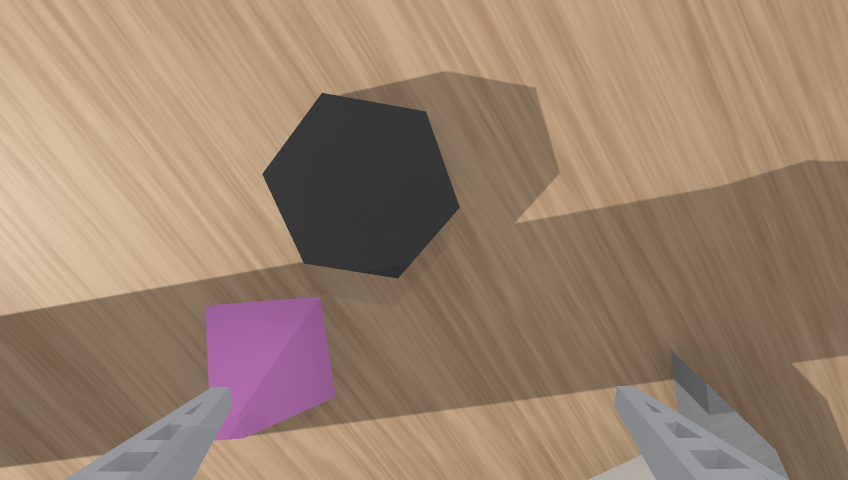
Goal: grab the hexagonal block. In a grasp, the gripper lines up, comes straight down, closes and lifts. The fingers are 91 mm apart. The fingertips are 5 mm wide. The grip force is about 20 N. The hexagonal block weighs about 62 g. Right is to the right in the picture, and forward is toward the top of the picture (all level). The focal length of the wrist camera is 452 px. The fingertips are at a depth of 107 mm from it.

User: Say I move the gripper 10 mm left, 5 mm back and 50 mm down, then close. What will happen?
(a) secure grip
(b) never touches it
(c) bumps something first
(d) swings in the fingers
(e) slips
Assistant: b

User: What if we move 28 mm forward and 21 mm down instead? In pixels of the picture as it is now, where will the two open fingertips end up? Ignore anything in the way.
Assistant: (251, 257) and (594, 257)

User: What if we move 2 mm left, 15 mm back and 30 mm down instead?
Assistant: (271, 380) and (564, 379)

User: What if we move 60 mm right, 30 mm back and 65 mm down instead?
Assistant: (459, 360) and (690, 360)

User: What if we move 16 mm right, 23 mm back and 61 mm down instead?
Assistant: (346, 350) and (584, 350)

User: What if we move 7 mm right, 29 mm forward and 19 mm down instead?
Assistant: (273, 256) and (624, 256)

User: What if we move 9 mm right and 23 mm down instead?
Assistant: (293, 347) and (611, 346)

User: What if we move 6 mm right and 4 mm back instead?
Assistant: (259, 410) and (639, 408)

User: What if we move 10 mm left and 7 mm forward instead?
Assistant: (185, 369) and (578, 368)
